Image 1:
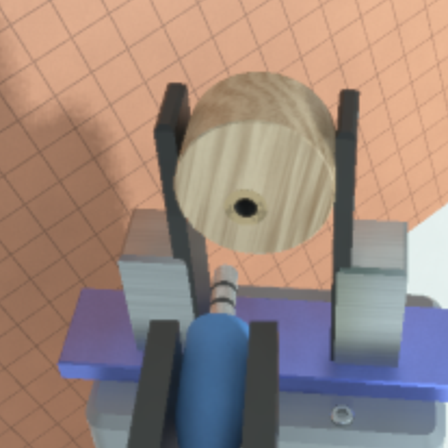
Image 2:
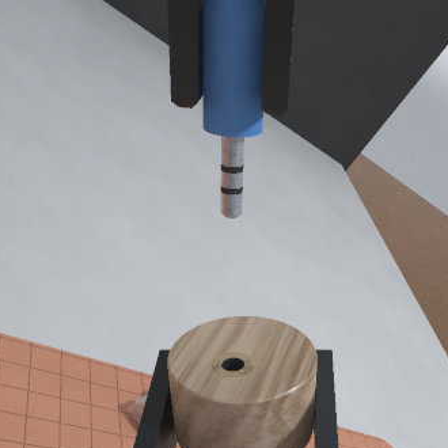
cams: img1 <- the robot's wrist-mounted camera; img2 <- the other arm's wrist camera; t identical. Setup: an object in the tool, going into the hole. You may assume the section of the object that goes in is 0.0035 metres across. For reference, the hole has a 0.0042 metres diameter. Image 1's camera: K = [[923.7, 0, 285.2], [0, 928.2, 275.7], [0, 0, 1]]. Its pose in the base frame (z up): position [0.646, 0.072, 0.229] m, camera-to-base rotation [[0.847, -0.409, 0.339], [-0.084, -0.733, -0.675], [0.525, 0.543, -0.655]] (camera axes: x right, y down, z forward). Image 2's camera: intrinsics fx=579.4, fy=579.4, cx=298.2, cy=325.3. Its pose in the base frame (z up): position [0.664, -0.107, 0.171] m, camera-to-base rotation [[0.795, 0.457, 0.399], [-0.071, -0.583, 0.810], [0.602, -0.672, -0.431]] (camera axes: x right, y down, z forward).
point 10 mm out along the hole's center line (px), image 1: [240, 243]
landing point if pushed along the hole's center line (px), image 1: [243, 174]
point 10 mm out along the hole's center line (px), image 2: [231, 317]
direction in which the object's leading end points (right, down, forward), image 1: [0.01, -0.64, 0.77]
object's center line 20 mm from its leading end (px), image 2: [233, 87]
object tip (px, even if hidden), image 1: [226, 271]

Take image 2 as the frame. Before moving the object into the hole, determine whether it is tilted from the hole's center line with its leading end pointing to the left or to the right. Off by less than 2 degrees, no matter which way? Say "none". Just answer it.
left

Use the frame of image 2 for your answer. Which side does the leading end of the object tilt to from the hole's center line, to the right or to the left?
left
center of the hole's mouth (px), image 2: [233, 364]
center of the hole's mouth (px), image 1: [245, 207]
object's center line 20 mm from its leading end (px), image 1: [216, 369]
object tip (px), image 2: [231, 215]
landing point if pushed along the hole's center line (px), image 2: [235, 343]

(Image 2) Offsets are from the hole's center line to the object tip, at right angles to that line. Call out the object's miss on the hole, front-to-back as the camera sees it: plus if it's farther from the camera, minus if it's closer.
+6.8 mm

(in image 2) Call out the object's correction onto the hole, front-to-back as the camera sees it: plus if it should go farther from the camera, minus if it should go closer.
-6.8 mm

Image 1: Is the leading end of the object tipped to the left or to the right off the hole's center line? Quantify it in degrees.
3 degrees left
